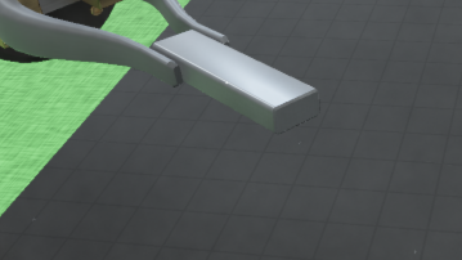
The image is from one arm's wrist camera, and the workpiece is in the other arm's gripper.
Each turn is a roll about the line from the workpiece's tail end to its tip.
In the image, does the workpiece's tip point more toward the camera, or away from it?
Toward
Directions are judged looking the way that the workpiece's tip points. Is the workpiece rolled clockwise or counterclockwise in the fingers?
Counterclockwise
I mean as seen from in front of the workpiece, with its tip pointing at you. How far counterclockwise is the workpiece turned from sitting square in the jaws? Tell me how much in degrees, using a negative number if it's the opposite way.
-5
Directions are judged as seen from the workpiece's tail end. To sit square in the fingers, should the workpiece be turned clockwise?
Yes
